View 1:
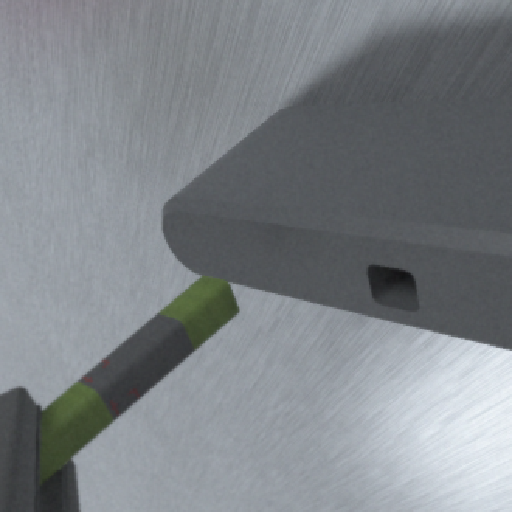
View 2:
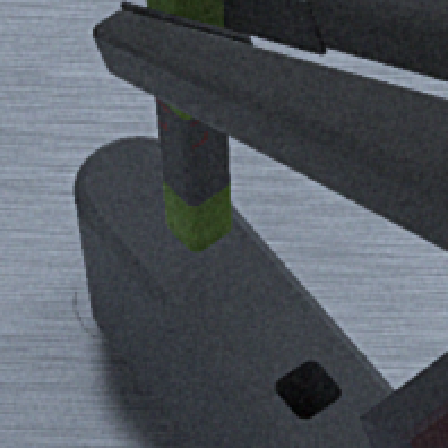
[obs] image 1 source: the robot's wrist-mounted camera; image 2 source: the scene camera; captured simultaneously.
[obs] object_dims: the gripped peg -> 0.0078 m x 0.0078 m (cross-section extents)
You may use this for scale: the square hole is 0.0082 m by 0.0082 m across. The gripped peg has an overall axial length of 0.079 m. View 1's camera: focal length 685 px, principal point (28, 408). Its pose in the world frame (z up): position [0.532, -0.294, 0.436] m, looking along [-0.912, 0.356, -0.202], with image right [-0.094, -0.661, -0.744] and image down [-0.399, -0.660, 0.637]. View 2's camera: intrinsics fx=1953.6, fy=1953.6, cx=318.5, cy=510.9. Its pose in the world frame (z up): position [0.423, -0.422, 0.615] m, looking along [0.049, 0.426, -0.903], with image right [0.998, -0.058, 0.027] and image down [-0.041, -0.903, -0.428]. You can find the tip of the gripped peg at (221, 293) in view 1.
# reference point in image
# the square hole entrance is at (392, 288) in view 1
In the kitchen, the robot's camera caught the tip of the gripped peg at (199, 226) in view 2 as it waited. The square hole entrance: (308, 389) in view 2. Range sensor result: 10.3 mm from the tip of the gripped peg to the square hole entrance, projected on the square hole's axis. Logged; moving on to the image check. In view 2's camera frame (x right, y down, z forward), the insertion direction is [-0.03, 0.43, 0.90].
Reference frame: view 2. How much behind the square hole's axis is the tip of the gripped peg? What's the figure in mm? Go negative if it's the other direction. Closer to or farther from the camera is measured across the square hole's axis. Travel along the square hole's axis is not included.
22.2

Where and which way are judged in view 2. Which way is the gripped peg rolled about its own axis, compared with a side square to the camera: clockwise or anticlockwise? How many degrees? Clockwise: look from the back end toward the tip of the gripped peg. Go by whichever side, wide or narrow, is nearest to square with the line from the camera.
35.9° anticlockwise

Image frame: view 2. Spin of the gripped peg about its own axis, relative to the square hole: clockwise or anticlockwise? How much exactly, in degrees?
3.2° anticlockwise
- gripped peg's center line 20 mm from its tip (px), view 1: (143, 360)
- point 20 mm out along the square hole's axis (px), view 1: (308, 367)
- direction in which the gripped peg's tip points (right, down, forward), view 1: [0.75, -0.63, 0.19]
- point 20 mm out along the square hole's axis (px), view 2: (311, 320)
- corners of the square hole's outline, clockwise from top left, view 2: (269, 384), (313, 356), (346, 394), (302, 423)
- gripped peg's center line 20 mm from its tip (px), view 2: (194, 144)
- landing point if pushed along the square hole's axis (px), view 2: (201, 263)
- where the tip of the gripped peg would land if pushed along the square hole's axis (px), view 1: (258, 260)

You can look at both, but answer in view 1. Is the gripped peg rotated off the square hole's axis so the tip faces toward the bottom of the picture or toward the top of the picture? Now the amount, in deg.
0.7° down
